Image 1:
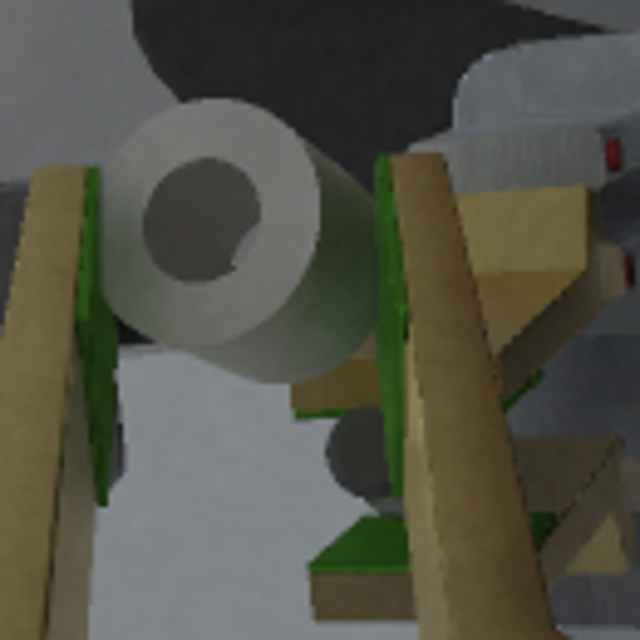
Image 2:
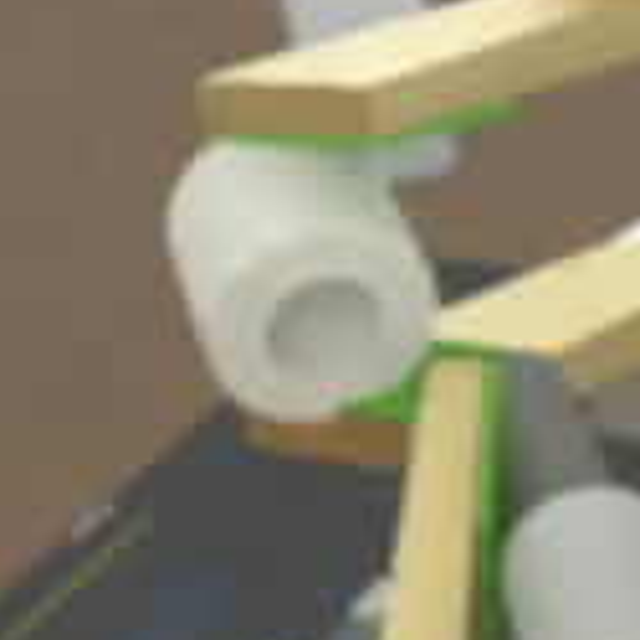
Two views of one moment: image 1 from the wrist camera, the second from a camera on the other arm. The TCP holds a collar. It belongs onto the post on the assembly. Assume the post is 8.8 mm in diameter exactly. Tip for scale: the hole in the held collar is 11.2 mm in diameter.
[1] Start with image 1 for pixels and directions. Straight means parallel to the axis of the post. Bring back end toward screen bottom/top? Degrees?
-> Toward screen bottom, 7°
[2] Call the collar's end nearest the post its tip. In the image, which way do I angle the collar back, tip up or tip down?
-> Tip up
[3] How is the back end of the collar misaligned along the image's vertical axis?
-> Tilted up
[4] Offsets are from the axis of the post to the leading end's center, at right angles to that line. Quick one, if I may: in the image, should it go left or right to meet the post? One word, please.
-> right
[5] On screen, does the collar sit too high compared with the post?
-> Yes
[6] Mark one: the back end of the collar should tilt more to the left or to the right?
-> right
